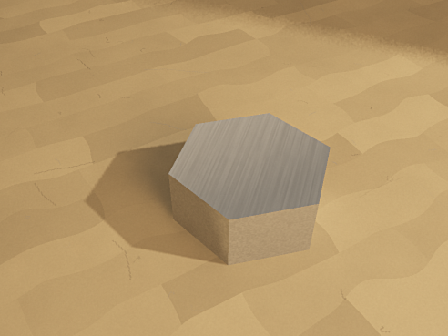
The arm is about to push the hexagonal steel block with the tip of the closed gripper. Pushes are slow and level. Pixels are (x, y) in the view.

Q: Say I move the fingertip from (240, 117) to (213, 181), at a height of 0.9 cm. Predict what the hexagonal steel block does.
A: It slides, and turns counterclockwise by about 30° (seen from above).

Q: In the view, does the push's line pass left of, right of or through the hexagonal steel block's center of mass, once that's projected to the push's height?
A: Left of it

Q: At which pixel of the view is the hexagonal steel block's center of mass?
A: (249, 184)
